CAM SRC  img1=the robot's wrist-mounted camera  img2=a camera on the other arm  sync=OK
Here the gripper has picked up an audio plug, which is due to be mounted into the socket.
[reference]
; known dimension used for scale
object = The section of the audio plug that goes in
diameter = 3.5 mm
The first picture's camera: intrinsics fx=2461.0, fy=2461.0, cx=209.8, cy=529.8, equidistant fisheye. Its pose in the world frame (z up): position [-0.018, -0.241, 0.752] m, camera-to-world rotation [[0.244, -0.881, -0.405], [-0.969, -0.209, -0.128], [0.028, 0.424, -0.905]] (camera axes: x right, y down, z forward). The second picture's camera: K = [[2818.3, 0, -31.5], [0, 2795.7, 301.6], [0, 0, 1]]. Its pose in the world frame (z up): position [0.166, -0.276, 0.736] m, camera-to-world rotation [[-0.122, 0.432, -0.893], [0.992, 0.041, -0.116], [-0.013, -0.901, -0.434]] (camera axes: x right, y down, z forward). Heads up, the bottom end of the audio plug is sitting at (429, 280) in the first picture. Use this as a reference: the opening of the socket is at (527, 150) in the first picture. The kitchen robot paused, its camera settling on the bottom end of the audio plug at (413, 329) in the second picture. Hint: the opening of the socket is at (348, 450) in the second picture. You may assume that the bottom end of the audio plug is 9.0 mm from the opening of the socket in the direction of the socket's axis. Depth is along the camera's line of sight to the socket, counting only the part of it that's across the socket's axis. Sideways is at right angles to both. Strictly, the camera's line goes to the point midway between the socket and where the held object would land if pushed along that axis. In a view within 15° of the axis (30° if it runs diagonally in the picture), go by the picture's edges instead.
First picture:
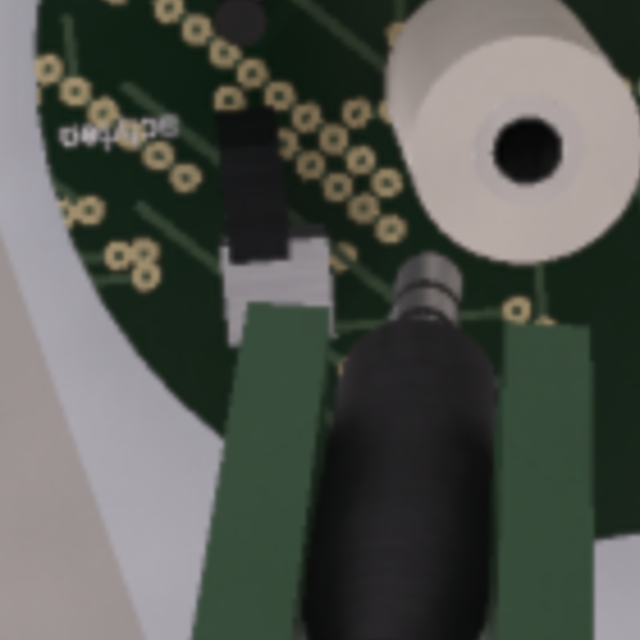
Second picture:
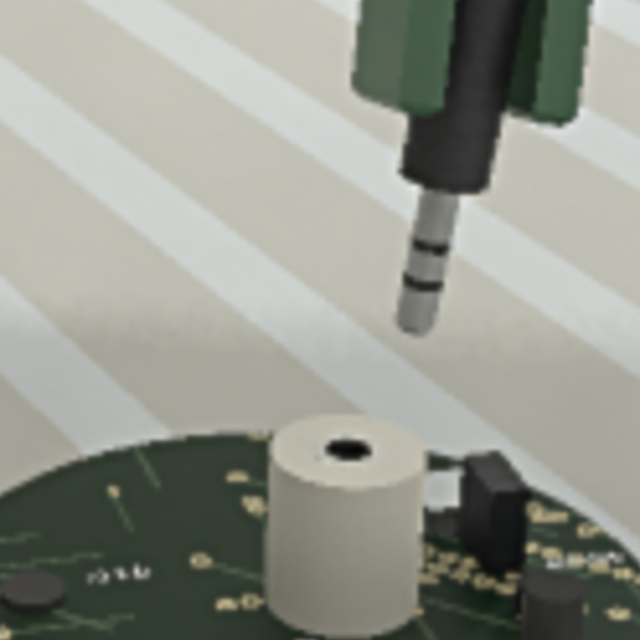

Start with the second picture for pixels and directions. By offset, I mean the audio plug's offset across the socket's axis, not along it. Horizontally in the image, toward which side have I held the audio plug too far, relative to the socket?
The right.

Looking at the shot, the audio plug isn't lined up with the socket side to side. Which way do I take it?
Left

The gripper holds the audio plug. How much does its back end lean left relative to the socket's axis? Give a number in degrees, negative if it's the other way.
-7

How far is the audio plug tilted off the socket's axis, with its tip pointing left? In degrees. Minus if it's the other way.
7

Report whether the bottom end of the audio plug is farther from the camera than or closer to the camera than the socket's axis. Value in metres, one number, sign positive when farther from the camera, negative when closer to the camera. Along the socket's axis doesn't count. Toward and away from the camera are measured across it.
0.006

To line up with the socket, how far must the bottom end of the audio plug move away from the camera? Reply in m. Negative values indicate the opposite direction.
-0.006

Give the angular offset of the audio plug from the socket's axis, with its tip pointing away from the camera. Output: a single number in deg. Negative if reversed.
-6

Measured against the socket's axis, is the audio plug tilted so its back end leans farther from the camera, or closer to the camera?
farther

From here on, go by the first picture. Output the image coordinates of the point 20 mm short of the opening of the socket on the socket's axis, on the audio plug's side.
(588, 264)

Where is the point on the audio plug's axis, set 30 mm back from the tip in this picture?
(400, 548)

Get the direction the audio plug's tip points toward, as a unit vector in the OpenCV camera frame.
[0.12, -0.47, 0.87]

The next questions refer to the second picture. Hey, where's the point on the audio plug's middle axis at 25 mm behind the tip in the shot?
(468, 56)

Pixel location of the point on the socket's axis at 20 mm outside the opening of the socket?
(359, 241)

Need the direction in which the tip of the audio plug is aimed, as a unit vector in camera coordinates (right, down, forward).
[-0.13, 0.92, 0.36]

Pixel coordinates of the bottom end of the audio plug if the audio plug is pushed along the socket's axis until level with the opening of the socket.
(407, 420)

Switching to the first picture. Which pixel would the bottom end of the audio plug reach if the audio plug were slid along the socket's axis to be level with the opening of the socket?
(412, 228)
